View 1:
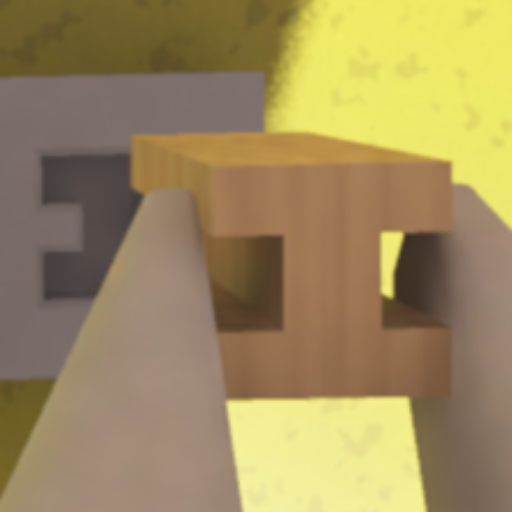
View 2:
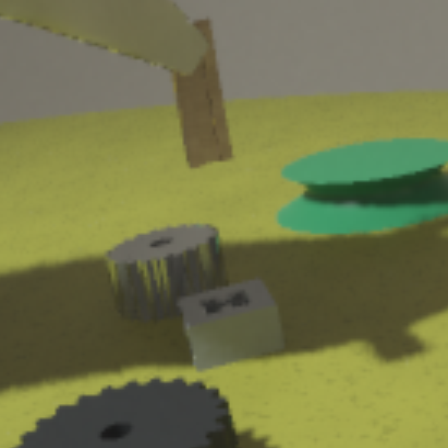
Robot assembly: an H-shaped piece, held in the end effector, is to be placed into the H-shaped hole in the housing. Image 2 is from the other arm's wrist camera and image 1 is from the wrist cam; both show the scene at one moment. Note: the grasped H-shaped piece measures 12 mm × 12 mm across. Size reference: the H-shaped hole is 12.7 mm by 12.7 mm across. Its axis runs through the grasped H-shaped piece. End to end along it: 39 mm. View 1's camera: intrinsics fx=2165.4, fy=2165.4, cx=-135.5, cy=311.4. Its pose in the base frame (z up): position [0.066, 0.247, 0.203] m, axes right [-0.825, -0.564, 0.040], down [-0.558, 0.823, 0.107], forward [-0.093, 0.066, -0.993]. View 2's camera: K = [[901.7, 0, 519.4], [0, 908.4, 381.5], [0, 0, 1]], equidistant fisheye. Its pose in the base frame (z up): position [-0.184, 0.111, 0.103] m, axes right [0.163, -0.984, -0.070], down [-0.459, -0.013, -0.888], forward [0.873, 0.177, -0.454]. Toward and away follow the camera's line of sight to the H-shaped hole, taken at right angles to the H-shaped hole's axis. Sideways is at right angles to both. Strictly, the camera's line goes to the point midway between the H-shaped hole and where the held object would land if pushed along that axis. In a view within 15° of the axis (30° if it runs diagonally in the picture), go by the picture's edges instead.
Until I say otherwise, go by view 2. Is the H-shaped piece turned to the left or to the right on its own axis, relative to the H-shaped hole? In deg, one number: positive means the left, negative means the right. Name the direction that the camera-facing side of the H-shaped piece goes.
0

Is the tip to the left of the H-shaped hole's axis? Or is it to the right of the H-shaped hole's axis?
right

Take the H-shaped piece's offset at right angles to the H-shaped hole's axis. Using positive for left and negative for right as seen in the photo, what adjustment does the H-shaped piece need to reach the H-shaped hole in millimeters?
+3.3 mm

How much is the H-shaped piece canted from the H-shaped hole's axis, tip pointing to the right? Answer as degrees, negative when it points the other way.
1

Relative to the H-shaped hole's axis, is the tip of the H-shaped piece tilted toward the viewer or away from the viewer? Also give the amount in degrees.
toward, 3 degrees

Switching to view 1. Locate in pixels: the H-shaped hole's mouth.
x=115, y=226

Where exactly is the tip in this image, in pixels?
x=219, y=220

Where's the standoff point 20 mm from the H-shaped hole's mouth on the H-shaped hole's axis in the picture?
x=154, y=244

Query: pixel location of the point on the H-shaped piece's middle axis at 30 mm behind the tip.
x=299, y=264

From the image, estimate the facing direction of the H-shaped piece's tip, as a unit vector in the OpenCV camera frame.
[0.02, -0.12, 0.99]

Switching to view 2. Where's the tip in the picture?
x=210, y=161

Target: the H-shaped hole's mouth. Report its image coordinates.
x=225, y=301

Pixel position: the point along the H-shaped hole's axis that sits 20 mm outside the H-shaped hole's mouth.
x=212, y=236

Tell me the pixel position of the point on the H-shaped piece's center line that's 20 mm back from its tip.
x=197, y=91

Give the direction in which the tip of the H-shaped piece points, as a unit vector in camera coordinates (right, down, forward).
[0.11, 0.90, 0.41]

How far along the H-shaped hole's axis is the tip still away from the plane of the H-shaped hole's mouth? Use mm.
41.6 mm

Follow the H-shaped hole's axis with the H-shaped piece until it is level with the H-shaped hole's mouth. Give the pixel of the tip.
x=235, y=299

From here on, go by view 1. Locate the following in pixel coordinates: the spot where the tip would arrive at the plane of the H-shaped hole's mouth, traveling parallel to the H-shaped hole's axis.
x=123, y=190
